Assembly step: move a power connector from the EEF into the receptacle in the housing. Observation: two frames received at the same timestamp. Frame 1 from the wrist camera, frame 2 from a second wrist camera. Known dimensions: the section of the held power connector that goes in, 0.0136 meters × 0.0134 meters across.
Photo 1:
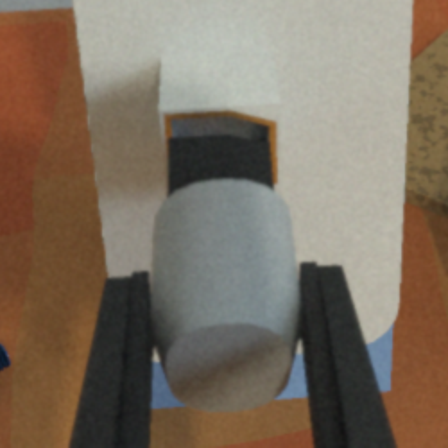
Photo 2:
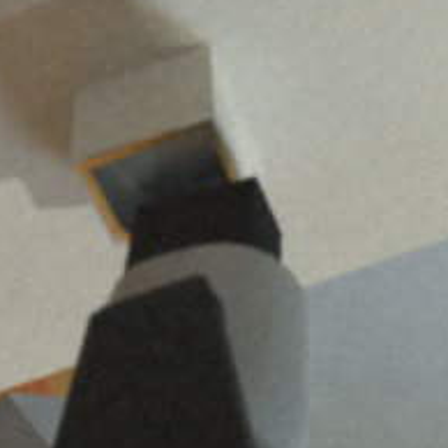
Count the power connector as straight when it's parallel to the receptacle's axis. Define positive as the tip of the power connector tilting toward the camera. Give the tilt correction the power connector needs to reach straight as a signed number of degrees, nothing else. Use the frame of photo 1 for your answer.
-7
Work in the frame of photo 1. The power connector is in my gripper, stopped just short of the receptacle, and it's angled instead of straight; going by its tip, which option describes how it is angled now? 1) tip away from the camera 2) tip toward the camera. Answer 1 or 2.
2
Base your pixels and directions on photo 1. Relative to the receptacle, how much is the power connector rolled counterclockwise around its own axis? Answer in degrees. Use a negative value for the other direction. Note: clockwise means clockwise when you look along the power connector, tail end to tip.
-1
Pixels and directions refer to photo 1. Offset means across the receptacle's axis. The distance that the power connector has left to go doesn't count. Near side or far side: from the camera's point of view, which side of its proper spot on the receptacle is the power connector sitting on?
Near side
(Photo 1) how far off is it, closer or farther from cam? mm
closer, 5 mm
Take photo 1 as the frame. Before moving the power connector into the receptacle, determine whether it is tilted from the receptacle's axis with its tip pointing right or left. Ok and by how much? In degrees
0°
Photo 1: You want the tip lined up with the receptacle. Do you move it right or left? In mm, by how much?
0 mm
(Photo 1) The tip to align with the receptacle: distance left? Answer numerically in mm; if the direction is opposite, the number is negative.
0
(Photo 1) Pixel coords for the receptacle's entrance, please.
(222, 156)
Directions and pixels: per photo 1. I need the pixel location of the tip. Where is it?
(220, 170)
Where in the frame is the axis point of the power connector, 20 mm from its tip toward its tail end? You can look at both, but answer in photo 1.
(225, 285)
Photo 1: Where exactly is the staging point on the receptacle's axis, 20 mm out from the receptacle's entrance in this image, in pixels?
(226, 246)
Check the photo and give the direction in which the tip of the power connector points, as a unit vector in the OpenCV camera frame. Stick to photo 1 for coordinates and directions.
[-0.08, -0.58, 0.81]
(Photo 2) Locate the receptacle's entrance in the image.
(171, 196)
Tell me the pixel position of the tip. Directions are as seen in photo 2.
(219, 237)
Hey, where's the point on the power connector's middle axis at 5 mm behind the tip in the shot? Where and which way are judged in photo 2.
(215, 269)
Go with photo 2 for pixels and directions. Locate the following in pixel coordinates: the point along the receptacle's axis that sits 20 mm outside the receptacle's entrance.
(173, 313)
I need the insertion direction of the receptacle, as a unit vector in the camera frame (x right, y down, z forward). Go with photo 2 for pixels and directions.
[-0.08, -0.48, 0.88]
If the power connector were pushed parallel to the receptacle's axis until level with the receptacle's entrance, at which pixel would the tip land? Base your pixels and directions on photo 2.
(215, 179)
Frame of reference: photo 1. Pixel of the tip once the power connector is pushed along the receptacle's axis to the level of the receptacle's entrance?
(218, 125)
